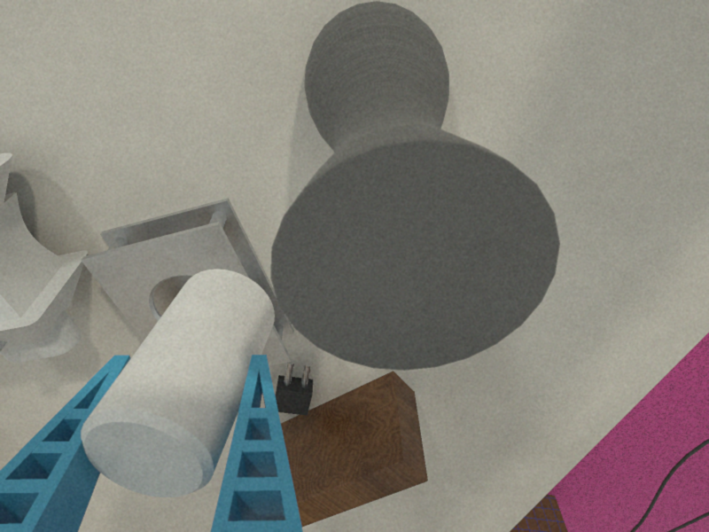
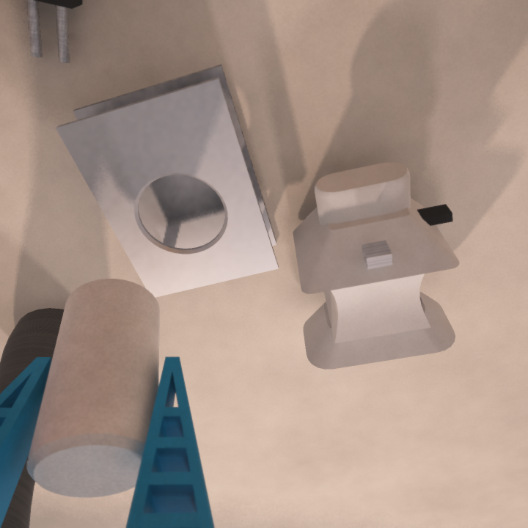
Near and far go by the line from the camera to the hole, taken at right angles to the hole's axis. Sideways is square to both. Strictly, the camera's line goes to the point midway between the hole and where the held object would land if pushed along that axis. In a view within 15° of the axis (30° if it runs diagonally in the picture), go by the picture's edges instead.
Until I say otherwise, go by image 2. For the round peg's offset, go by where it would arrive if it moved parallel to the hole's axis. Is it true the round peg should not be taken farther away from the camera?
Yes
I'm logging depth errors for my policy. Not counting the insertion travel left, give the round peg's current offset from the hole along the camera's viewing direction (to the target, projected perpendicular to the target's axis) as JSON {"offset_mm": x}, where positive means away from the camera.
{"offset_mm": 27.9}
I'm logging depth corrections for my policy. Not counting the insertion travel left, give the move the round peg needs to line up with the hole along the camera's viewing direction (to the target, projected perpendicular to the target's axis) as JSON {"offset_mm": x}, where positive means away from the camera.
{"offset_mm": -27.9}
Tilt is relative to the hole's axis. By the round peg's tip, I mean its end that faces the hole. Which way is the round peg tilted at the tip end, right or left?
Left
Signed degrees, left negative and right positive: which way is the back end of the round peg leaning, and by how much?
+9°
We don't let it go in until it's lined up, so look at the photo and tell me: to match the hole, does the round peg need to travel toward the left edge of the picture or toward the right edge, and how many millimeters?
Toward the right edge, 11.9 mm
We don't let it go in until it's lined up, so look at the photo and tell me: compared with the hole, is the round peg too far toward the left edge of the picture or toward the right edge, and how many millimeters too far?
Toward the left edge, 11.9 mm
